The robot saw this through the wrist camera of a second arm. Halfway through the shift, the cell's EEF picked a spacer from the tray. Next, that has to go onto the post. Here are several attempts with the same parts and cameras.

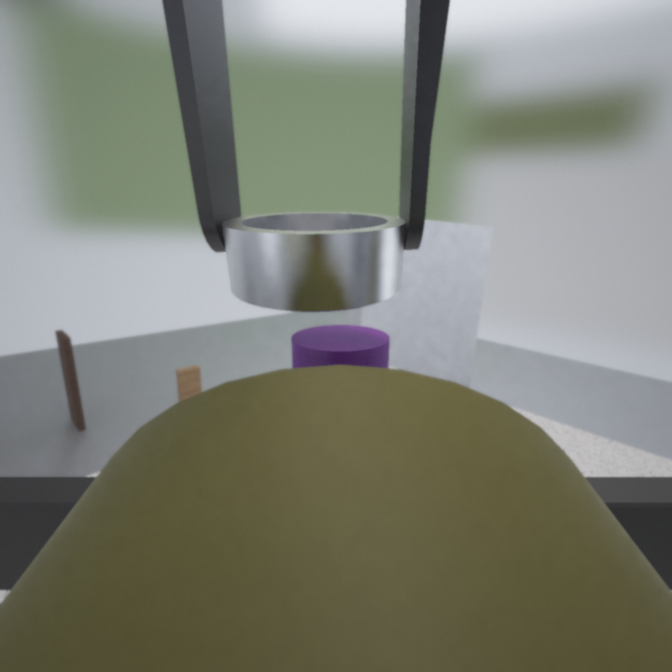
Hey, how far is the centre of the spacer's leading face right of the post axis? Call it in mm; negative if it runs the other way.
-6
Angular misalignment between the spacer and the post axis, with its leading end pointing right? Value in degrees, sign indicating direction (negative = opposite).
0.5
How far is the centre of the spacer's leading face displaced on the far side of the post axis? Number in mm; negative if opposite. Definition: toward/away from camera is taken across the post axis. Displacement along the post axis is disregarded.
-4

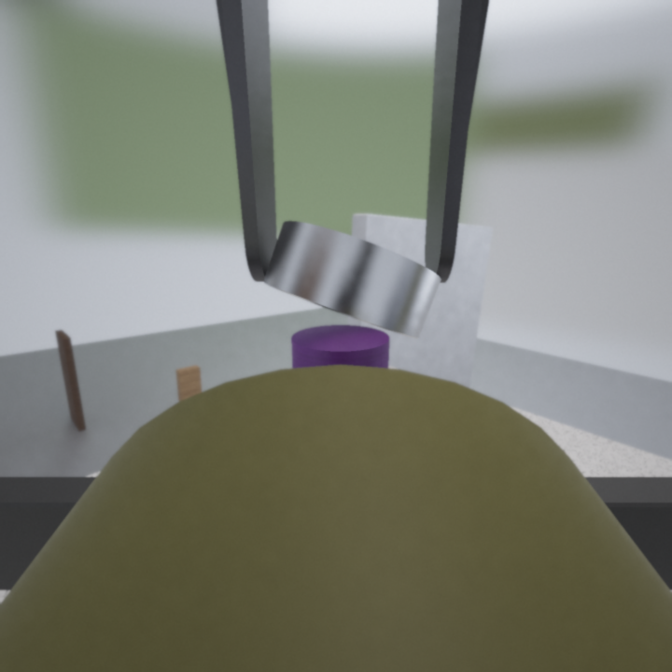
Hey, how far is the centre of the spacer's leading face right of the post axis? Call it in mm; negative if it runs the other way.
0
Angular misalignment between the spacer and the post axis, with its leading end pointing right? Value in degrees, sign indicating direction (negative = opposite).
-19.8
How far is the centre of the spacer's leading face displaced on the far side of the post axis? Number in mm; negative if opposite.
-3

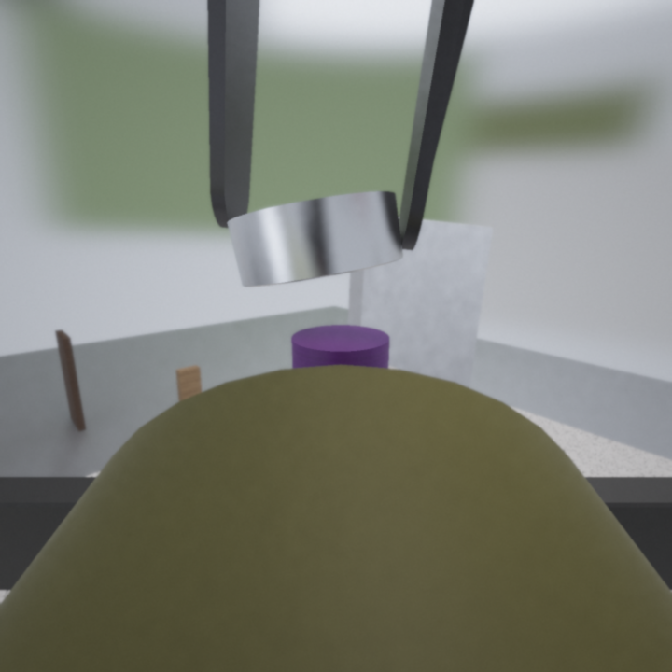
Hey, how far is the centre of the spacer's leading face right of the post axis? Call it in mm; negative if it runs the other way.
-4
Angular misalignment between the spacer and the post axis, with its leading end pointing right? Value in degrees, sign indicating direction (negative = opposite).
9.6
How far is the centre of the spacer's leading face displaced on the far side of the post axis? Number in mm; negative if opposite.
0

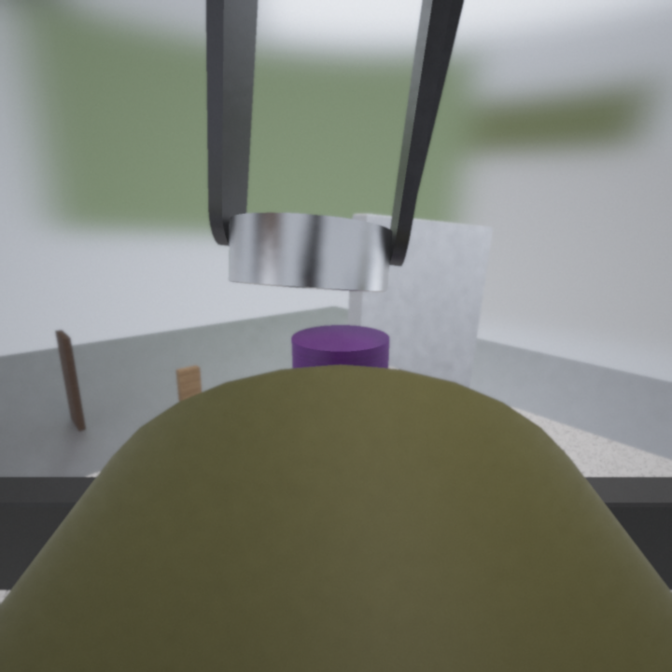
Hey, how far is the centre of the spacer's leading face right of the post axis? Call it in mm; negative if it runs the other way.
-8
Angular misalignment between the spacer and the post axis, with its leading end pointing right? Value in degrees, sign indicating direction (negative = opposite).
-4.1
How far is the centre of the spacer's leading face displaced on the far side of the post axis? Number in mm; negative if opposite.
3

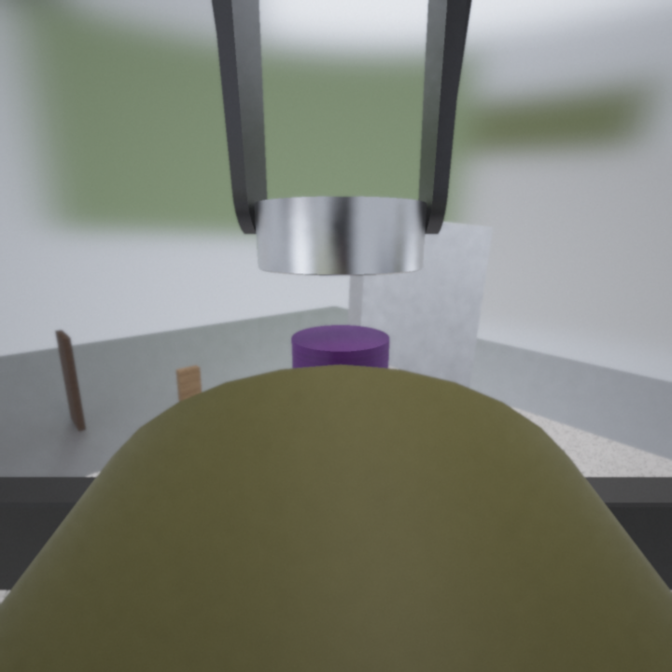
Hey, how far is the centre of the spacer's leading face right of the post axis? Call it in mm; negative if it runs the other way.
0
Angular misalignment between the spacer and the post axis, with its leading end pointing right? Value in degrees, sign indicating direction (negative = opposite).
0.0
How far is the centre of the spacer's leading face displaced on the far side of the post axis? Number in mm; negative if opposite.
0

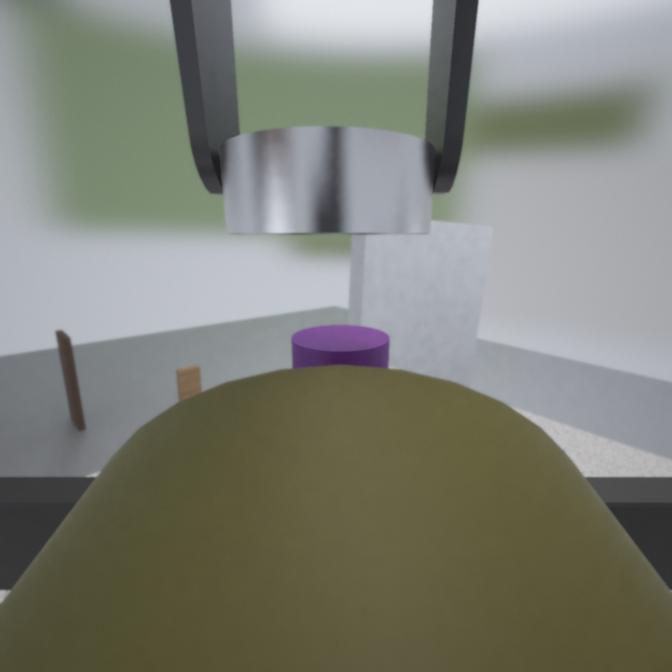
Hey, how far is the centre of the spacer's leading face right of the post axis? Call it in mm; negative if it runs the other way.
-3
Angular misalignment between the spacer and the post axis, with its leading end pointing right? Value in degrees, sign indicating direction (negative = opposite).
0.0
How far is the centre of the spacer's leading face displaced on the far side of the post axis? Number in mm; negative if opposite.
-15

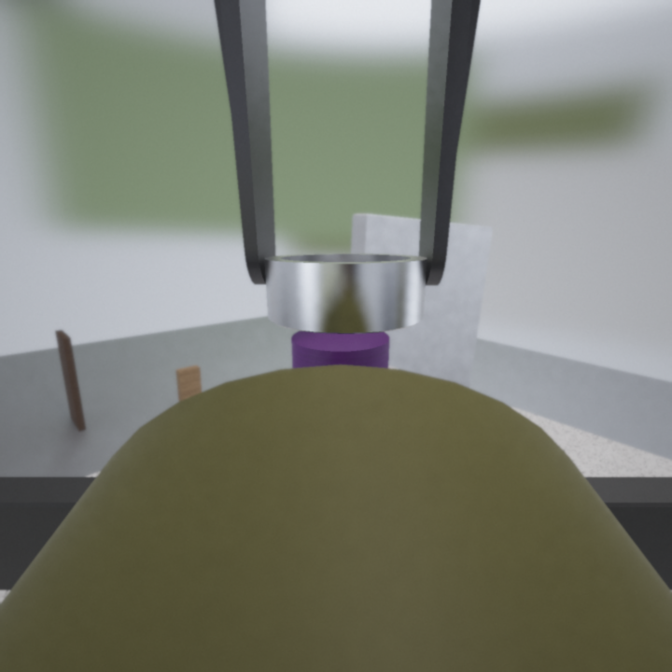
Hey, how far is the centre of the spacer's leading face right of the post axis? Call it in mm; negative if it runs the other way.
1
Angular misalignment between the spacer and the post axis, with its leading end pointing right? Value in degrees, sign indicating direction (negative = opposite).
0.1
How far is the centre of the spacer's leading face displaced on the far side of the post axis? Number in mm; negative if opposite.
2

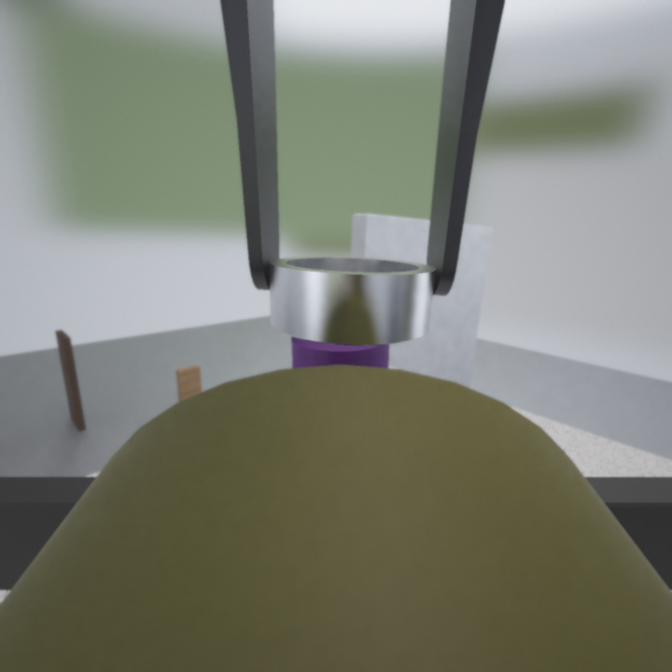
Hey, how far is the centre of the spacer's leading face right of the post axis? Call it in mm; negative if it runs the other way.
2
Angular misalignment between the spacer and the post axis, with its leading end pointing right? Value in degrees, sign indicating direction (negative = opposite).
-2.2
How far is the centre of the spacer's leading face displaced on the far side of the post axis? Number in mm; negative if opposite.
-1
